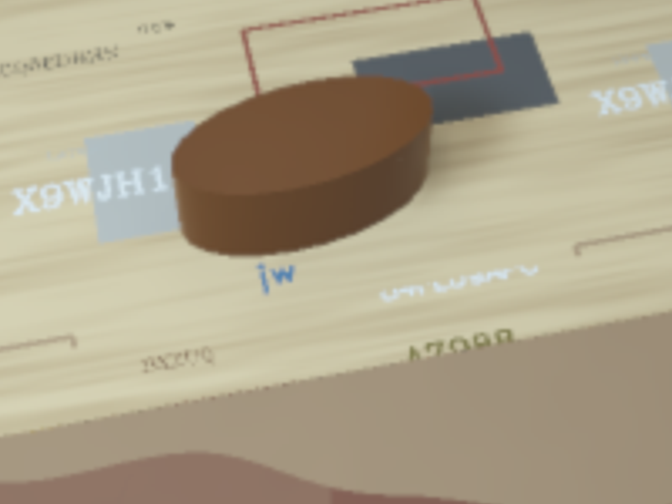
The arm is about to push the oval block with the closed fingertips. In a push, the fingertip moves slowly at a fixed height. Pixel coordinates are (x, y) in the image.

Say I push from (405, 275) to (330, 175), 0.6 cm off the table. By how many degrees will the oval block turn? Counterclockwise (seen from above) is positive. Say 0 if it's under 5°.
26
